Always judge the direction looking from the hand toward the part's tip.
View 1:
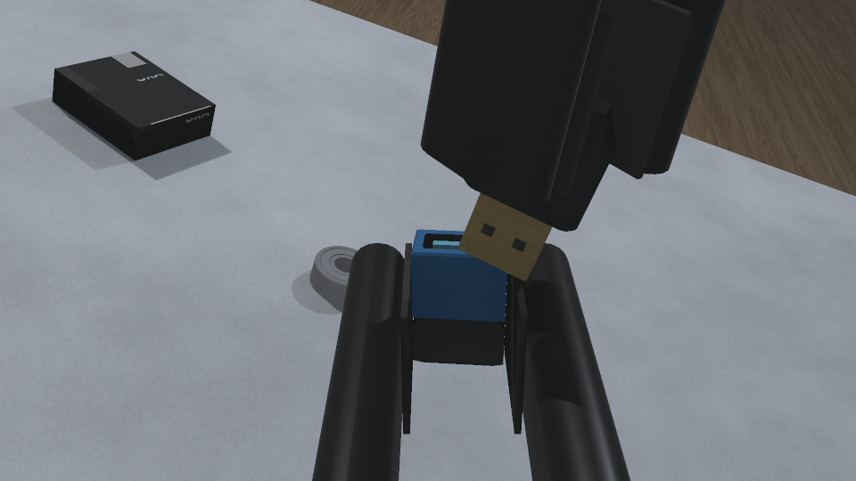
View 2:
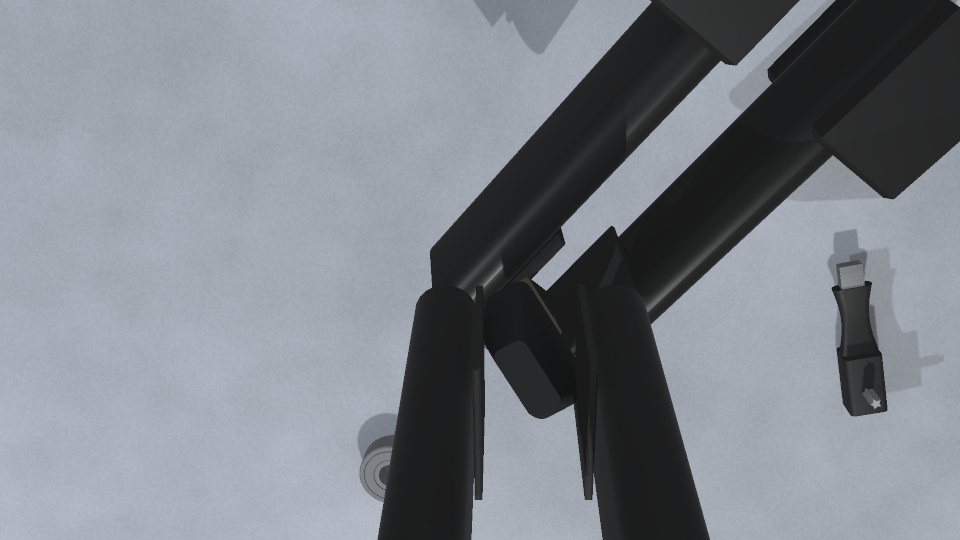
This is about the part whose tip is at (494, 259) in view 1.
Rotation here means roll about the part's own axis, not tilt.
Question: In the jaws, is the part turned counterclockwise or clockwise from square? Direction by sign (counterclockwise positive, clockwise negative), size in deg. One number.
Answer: +31
